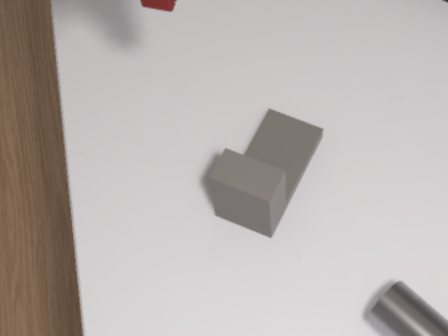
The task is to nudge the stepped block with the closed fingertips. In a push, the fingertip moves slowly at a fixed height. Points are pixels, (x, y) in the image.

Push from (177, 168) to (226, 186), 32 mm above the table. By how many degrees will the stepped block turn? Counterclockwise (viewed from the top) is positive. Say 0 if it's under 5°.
13
